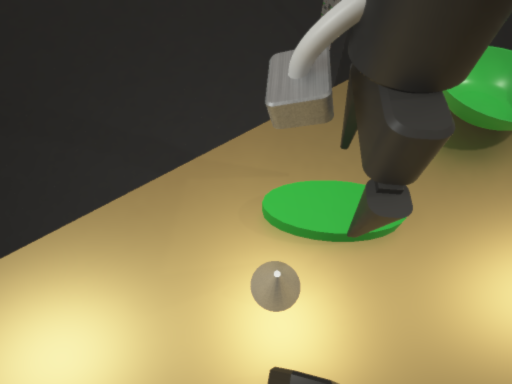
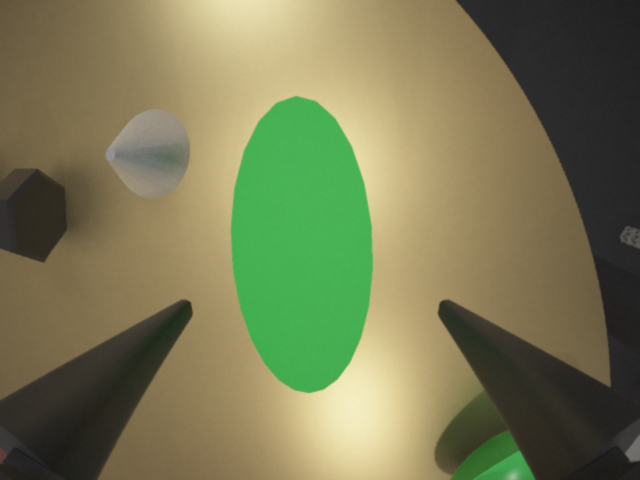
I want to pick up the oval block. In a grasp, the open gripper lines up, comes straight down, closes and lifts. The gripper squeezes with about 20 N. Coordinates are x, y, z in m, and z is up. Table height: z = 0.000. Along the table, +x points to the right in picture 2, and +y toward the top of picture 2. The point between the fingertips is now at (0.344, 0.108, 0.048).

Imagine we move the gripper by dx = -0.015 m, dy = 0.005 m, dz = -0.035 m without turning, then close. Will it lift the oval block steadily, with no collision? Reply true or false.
true
